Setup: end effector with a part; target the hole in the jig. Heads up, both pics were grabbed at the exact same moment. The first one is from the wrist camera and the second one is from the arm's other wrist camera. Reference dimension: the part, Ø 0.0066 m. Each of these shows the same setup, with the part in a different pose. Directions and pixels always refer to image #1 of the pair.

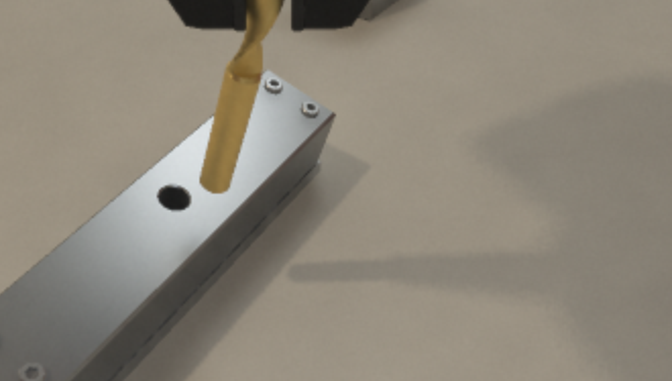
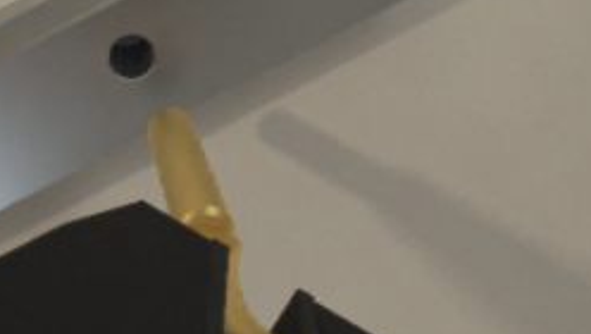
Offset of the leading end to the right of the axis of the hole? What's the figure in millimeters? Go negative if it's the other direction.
7.9

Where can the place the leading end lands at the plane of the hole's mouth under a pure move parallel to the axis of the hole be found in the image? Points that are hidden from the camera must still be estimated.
[207, 215]

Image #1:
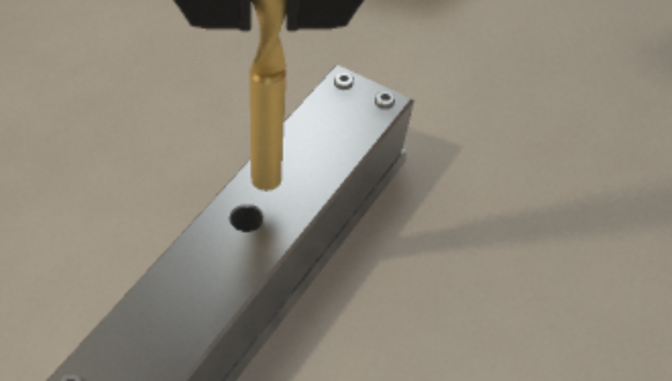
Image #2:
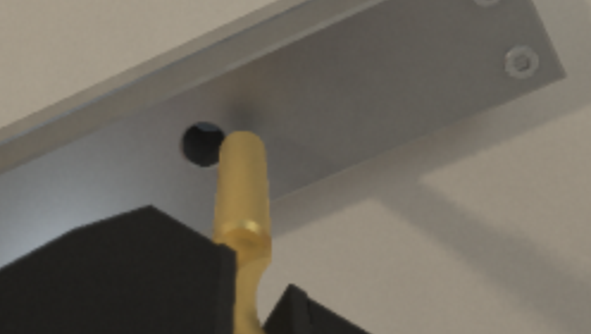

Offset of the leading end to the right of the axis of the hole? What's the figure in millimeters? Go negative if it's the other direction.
4.4

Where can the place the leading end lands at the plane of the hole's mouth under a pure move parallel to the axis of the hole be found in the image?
[266, 201]

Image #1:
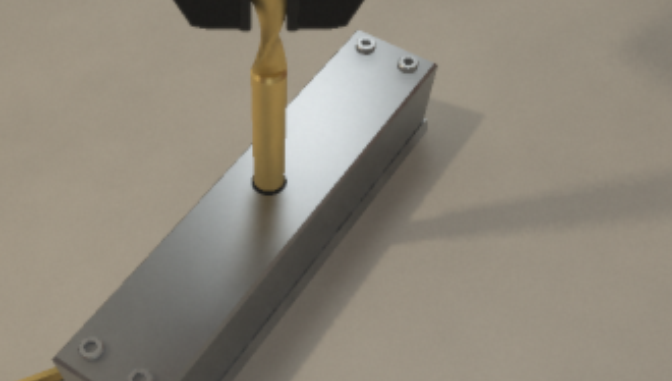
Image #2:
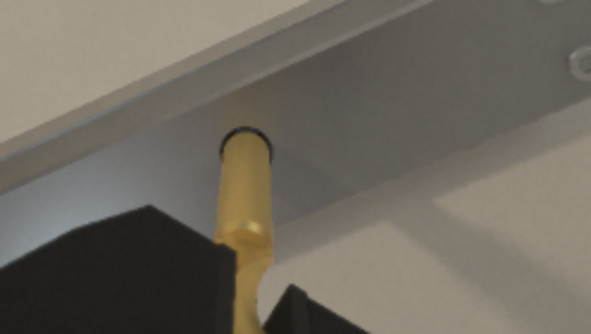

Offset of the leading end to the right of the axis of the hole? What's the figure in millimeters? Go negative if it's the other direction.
0.0

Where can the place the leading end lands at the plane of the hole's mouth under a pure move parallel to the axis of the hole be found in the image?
[269, 181]

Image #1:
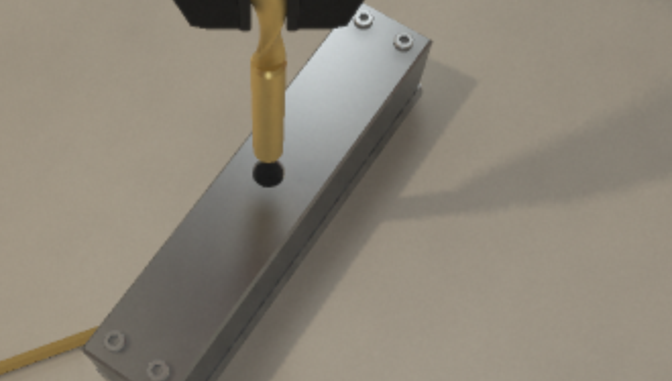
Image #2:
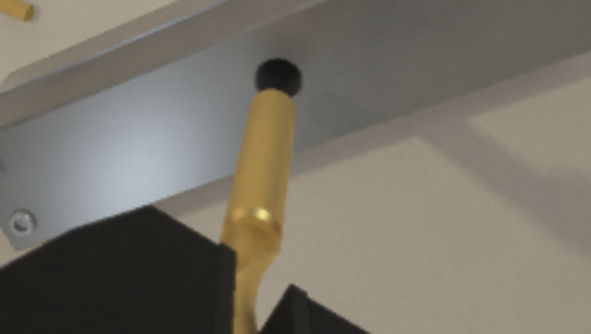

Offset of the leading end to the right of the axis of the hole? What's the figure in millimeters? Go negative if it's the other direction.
-0.1

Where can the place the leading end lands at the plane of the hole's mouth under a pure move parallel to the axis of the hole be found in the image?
[268, 172]

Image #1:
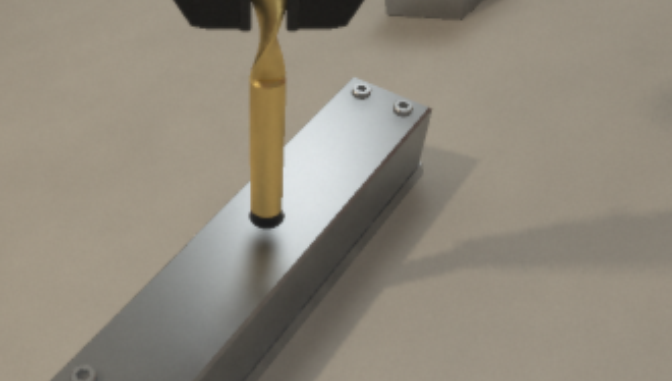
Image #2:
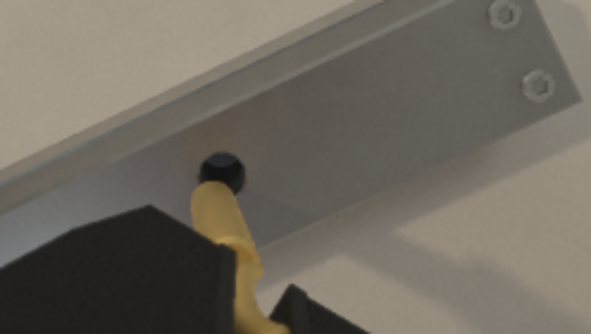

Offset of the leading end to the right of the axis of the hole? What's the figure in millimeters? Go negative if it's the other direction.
-0.1

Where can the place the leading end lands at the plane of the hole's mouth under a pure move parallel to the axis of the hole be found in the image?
[266, 225]
